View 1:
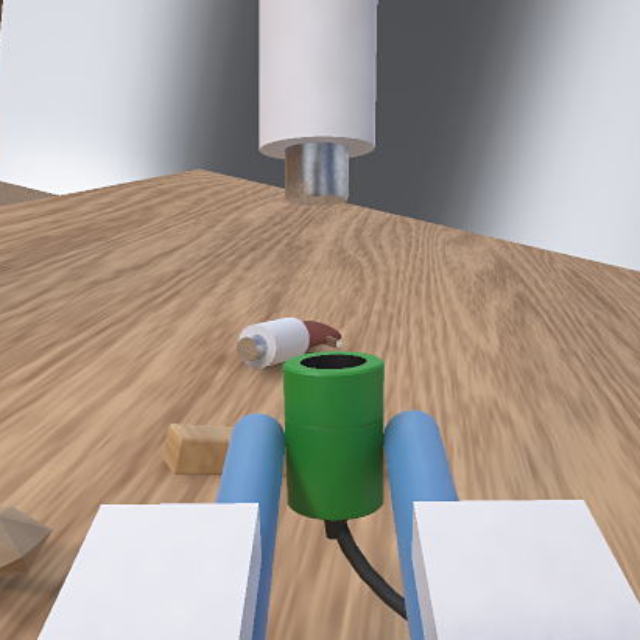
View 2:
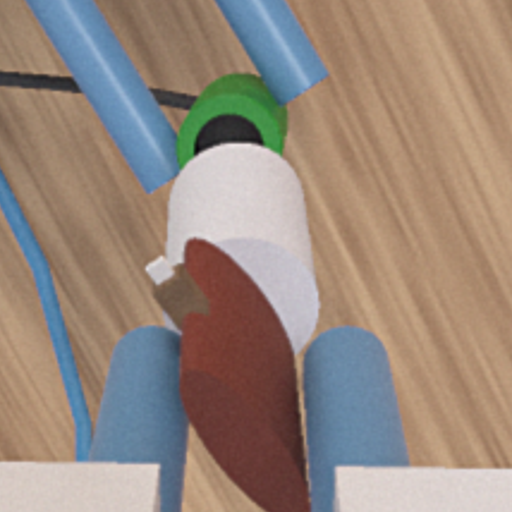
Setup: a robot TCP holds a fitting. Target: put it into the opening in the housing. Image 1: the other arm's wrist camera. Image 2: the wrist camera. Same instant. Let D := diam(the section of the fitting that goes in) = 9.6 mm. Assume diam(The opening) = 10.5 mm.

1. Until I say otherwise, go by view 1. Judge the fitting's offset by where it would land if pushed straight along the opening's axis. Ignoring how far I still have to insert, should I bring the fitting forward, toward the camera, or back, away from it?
I should bring it forward.
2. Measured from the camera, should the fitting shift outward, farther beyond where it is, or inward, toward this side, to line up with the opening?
Inward
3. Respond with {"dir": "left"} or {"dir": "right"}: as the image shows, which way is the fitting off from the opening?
{"dir": "left"}
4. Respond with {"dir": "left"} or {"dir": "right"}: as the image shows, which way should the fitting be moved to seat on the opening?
{"dir": "right"}
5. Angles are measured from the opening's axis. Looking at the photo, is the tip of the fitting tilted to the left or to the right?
To the left.
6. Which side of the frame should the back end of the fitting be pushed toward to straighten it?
Left
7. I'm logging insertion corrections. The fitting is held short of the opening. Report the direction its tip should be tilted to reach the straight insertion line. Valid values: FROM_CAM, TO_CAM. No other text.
FROM_CAM
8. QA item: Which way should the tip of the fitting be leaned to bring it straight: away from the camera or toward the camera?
The tip should be leaned 11° away from the camera.
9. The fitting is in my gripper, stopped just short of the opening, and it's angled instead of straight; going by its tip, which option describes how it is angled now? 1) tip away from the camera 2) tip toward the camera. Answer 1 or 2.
2
